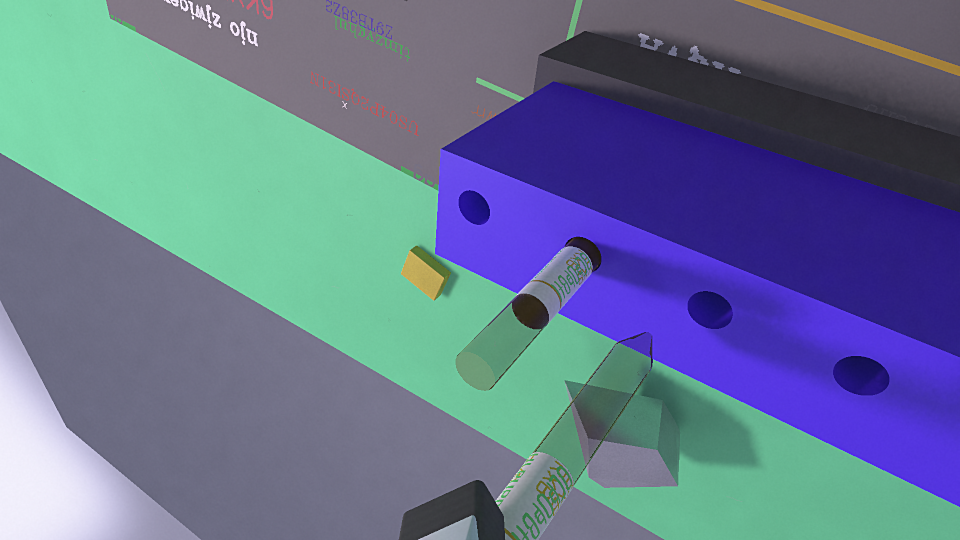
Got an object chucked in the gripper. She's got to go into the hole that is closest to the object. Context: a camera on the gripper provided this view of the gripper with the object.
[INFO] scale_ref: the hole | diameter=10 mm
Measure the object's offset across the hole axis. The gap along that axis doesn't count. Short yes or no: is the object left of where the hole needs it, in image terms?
Yes

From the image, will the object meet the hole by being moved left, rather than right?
No

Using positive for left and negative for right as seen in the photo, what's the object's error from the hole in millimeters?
+8 mm

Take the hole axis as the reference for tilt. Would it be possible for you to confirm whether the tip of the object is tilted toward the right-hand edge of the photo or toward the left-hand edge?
It is tilted toward the right-hand edge.

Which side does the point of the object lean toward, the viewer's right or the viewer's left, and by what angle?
The viewer's right, 1.7°

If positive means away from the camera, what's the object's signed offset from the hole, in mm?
+6 mm

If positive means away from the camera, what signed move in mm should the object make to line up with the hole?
-6 mm

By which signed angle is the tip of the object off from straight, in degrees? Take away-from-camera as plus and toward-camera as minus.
-1.9°

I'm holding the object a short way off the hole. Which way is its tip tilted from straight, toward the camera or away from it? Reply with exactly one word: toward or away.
toward

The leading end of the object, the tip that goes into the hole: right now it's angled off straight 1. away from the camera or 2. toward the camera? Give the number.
2
